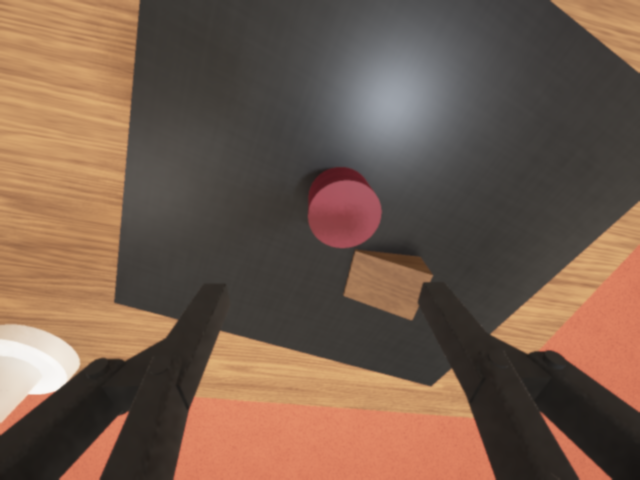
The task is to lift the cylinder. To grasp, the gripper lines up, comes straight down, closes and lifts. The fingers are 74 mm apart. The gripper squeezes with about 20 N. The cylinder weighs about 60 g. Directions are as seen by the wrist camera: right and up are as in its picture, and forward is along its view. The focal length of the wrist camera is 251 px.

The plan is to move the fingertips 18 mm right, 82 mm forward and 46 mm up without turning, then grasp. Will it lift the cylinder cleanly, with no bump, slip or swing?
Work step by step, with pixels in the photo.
Open fingertips: (296, 204) and (400, 205)
Their height above the table: 21 mm
Way in: clear.
The fingers overlap it by 14 mm from their tips.
Width at the pads: 48 mm
Once gripped, the pads press on it head-on.
Weight: about 60 g
Center of mass: (341, 206), 3 mm horizontally from the middle of where it's gripped
The pads can hold that.
Answer: Yes
